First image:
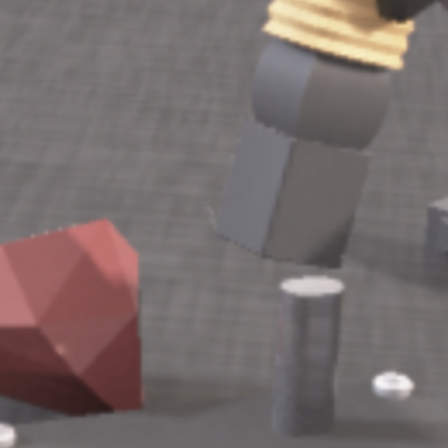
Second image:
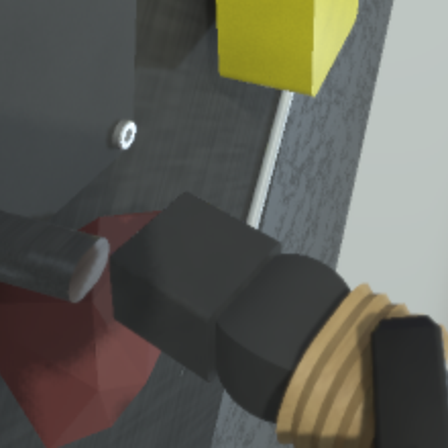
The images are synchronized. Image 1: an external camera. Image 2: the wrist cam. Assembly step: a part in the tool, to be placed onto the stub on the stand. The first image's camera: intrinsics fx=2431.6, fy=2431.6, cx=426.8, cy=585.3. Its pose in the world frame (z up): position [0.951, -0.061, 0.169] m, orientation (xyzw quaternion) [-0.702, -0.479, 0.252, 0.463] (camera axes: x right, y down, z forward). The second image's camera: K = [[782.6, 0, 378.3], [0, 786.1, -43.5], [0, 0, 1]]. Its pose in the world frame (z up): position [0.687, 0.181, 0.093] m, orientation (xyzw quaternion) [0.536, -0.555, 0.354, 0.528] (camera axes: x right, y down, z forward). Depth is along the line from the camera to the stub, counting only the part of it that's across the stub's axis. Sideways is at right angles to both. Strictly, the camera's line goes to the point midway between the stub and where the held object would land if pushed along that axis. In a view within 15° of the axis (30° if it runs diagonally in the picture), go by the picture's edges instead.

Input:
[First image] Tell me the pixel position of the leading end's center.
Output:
(276, 251)

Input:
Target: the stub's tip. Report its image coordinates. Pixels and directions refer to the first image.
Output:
(312, 286)

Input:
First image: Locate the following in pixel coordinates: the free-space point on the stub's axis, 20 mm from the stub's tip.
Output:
(321, 165)

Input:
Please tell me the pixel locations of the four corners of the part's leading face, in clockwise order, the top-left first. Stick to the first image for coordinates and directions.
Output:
(210, 232), (291, 245), (342, 270), (261, 257)

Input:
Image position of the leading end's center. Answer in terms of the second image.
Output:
(151, 252)

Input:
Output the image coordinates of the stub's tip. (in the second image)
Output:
(89, 269)

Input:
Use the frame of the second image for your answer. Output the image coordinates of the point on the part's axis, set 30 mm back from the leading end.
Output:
(310, 349)

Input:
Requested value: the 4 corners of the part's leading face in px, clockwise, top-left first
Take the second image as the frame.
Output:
(106, 256), (187, 187), (189, 249), (112, 321)

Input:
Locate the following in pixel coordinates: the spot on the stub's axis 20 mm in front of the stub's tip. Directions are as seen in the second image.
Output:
(214, 304)

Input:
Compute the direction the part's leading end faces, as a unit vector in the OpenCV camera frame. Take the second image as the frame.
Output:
[-0.86, -0.29, 0.41]

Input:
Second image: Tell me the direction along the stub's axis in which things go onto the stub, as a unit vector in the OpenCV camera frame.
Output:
[-0.97, -0.17, 0.19]

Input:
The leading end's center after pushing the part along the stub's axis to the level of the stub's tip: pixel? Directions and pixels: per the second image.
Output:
(114, 242)

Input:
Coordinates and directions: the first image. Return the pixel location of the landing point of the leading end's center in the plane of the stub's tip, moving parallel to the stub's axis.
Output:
(274, 289)

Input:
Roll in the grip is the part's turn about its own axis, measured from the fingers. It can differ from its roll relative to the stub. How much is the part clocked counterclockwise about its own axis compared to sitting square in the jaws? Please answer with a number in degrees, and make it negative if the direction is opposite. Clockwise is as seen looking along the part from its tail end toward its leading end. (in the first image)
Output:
-17

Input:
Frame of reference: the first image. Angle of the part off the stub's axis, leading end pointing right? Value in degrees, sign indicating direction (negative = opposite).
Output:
-12

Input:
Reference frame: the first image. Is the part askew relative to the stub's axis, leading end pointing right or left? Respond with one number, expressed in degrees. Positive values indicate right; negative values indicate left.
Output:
-12

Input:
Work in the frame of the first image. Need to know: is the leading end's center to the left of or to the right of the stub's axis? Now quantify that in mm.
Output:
Left, 6.0 mm

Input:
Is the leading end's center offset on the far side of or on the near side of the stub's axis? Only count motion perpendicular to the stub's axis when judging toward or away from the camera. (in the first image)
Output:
Near side

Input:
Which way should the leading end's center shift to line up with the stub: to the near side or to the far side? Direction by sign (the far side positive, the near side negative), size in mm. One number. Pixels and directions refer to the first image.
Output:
3.1

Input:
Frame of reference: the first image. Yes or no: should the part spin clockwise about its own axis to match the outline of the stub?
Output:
Yes

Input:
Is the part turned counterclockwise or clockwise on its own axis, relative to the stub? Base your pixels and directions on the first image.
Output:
Counterclockwise

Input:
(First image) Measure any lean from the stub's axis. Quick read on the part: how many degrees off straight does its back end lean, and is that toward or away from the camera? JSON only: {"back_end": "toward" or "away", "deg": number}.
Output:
{"back_end": "away", "deg": 10}

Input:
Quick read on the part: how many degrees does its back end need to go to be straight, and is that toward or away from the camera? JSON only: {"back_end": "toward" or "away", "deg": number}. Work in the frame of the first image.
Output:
{"back_end": "toward", "deg": 10}
